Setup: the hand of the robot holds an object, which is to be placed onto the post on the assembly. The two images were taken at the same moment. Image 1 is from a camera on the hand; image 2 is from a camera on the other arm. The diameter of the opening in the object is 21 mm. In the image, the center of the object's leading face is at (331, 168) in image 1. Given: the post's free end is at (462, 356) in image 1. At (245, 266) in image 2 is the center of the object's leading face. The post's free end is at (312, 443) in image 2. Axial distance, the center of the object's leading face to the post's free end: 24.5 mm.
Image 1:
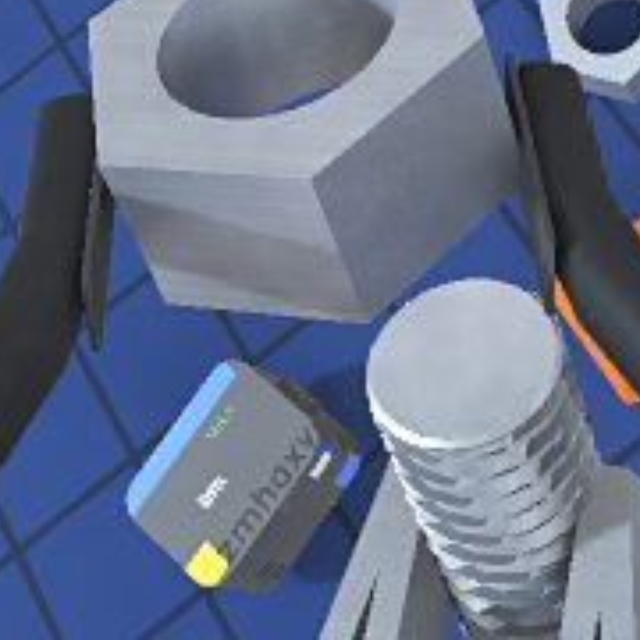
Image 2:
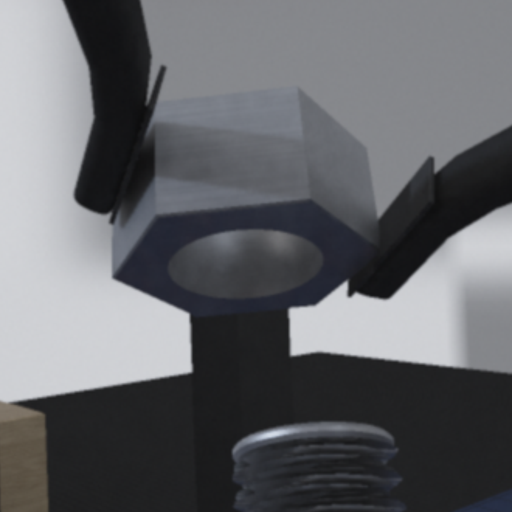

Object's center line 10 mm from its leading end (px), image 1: (300, 87)
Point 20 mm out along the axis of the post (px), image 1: (410, 212)
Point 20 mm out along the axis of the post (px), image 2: (296, 290)
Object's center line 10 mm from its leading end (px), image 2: (241, 203)
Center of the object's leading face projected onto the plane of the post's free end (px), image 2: (258, 448)
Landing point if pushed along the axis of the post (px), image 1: (400, 344)
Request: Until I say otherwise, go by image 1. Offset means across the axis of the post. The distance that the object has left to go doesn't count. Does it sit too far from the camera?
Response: Yes.
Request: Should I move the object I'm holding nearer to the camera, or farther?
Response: I should move it nearer.
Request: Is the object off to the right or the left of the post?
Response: It's off to the left.
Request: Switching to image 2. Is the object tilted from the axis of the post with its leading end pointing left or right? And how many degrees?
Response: 0.0 degrees
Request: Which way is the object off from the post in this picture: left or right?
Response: left
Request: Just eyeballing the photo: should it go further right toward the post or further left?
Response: It should go further right.
